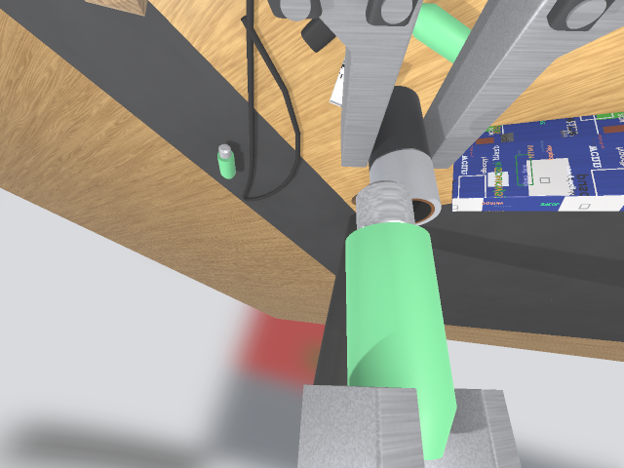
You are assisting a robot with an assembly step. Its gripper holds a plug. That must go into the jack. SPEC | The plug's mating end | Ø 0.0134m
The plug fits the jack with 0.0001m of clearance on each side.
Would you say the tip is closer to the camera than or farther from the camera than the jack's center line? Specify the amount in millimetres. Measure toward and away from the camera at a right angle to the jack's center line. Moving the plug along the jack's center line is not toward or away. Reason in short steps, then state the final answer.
Tip at (382,191), jack at (406,213)
Gap along the axis ≈ 0.3 mm
Pushed straight in, it lands at (382,190)
Its miss has a component of 25.6 px closer to the camera
Scale that way ≈ 1.96 px/mm
Offset = 25.6 / 1.96 = 13.1 mm
=> closer, 13.1 mm

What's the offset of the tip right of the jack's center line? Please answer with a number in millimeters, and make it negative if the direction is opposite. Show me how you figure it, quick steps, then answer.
Tip at (382,191), jack at (406,213)
Gap along the axis ≈ 0.3 mm
Pushed straight in, it lands at (382,190)
Its miss has a component of 20.9 px left
Scale that way ≈ 3.88 px/mm
Offset = 20.9 / 3.88 = 5.4 mm
=> -5.4

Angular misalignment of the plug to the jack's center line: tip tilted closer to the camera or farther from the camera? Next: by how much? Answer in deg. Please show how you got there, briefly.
Tip at (382,191)
30 mm back along its center line: (392,312)
If it were straight, that would be at (395,313)
The difference has a component of 0.4 px closer to the camera
At about 1.01 px/mm, that's 0.4 / 1.01 = 0.4 mm
Its tail end leans asin(0.4 / 30) = 1° that way, so its tip points farther from the camera
=> farther, 1°
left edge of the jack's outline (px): (382,216)
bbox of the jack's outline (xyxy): [382, 200, 431, 224]
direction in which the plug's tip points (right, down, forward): [0.03, -0.90, 0.44]
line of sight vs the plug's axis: 55°
